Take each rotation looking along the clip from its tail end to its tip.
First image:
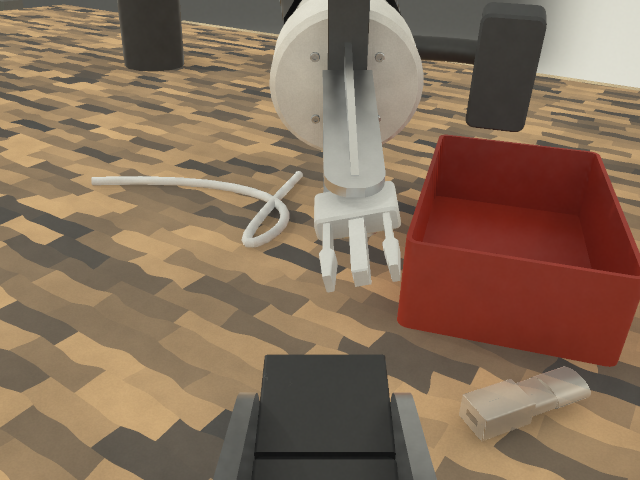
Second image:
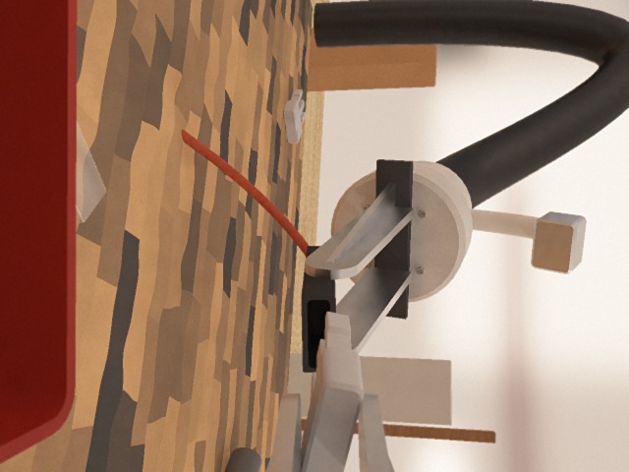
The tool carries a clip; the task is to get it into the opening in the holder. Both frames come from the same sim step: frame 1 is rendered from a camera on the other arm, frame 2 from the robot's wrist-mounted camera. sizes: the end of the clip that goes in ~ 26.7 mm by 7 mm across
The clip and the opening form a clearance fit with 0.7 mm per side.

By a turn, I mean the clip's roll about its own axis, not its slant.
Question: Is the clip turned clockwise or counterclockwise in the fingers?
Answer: clockwise
